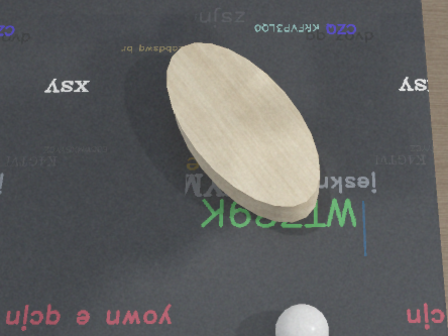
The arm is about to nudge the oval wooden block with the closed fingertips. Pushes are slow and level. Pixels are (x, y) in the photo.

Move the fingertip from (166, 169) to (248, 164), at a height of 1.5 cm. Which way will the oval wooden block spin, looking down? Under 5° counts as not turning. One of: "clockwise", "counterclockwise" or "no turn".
counterclockwise
